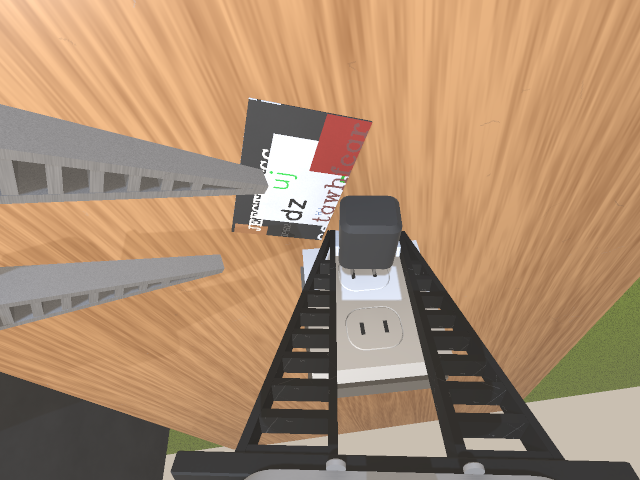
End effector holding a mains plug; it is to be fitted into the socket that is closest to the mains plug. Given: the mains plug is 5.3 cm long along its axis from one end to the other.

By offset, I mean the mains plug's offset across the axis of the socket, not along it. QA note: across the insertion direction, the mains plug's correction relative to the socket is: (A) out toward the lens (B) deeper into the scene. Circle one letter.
B
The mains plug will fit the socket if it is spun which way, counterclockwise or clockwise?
counterclockwise
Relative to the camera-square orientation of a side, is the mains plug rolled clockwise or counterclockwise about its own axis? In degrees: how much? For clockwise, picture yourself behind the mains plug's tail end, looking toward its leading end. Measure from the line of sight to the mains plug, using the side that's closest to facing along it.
Counterclockwise, 9°
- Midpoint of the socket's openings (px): (363, 272)
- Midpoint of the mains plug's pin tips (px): (362, 270)
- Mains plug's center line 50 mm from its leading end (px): (370, 213)
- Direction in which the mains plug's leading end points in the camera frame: [0.02, 0.60, 0.80]
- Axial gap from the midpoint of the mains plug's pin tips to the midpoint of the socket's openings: 4.3 mm
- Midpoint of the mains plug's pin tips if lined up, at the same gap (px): (364, 268)
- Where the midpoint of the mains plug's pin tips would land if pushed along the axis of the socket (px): (361, 274)
